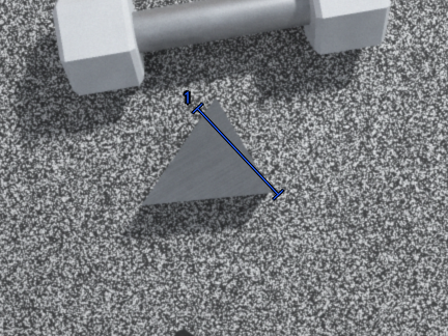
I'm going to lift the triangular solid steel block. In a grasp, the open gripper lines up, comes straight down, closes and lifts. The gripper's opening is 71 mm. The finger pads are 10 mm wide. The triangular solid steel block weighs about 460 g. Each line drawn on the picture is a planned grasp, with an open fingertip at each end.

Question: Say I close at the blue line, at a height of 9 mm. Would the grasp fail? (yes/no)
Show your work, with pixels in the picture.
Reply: Open fingertips: [197, 108] and [278, 194]
Way in: clear.
The fingers overlap it by 18 mm from their tips.
Width at the pads: 60 mm
Once gripped, the pads press on it about 5° from head-on.
Weight: about 460 g
Center of mass: [210, 165], 20 mm horizontally from the middle of where it's gripped
The pads can hold that.
Answer: no
